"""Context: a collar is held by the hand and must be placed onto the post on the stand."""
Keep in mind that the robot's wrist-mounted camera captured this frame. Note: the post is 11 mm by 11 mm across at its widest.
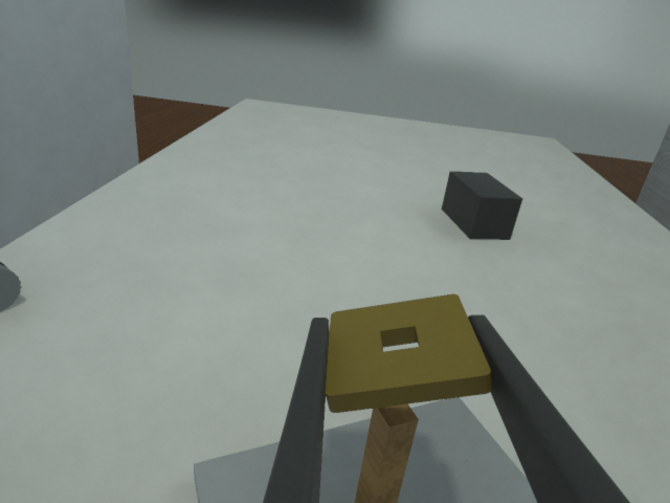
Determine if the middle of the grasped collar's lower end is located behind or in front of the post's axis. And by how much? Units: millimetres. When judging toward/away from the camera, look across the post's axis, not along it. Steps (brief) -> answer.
Bottom at (401, 355), post at (395, 410)
Gap along the axis ≈ 21.4 mm
Pushed straight on, it lands at (391, 404)
Its miss has a component of 4.6 px away from the viewer
Scale that way ≈ 2.16 px/mm
Offset = 4.6 / 2.16 = 2.1 mm
So: 2.1 mm behind
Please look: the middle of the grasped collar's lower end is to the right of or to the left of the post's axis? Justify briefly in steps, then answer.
Bottom at (401, 355), post at (395, 410)
Gap along the axis ≈ 21.4 mm
Pushed straight on, it lands at (391, 404)
Its miss has a component of 6.0 px to the left
Scale that way ≈ 3.03 px/mm
Offset = 6.0 / 3.03 = 2.0 mm
So: Left
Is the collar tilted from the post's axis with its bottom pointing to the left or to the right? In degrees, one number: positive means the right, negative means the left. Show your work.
Bottom at (401, 355)
10 mm back along its center line: (397, 328)
If it were straight, that would be at (407, 330)
The difference has a component of 9.9 px to the left
At about 3.29 px/mm, that's 9.9 / 3.29 = 3.0 mm
Its top leans asin(3.0 / 10) = 17° that way, so its bottom points to the right
So: 17
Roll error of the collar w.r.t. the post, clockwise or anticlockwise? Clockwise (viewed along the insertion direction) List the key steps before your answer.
Across its bottom, its midline runs from (331, 365) to (474, 345)
Matched to the post, that would run from (337, 382) to (461, 330)
So it's rolled about 24° clockwise
So: Clockwise
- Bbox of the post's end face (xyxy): [373, 395, 418, 427]
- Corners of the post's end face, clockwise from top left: (373, 402), (402, 395), (418, 419), (389, 427)
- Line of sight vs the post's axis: 46°
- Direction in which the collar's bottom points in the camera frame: [0.19, 0.91, 0.38]
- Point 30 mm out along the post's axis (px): (412, 339)
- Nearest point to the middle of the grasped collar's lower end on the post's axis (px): (407, 361)
